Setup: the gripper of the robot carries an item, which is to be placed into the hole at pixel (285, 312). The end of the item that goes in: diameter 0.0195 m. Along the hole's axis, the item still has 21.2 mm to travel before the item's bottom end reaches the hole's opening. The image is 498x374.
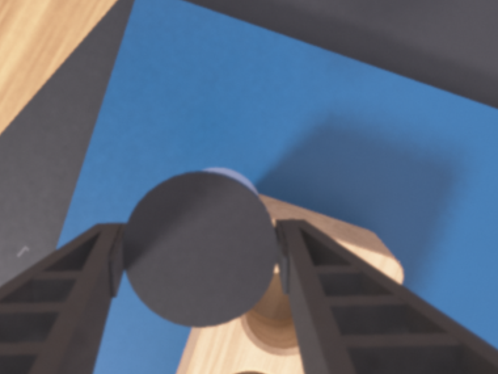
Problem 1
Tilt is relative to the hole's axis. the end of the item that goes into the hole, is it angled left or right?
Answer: right
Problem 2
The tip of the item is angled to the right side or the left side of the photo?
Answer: It is angled to the right side.
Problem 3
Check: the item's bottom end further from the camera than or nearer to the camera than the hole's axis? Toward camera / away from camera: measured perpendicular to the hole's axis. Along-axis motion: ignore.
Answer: Nearer
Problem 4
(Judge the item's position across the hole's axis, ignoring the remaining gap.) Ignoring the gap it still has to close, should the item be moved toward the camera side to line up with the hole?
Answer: No
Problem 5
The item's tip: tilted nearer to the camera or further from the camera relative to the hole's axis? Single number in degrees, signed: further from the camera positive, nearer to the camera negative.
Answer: 7
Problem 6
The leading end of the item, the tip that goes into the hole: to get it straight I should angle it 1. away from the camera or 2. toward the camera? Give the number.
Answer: 2
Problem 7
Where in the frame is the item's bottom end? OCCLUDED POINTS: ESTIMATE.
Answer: (217, 212)
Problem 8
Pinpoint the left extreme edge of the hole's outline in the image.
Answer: (245, 319)
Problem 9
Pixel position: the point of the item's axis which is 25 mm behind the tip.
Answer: (210, 227)
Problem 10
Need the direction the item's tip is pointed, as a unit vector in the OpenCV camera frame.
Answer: [0.04, -0.03, 1.00]
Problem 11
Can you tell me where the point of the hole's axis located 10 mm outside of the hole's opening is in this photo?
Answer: (289, 326)
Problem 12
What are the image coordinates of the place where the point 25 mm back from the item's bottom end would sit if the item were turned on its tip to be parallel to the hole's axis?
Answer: (217, 242)
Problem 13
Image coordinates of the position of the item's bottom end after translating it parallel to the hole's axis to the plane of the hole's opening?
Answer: (216, 193)
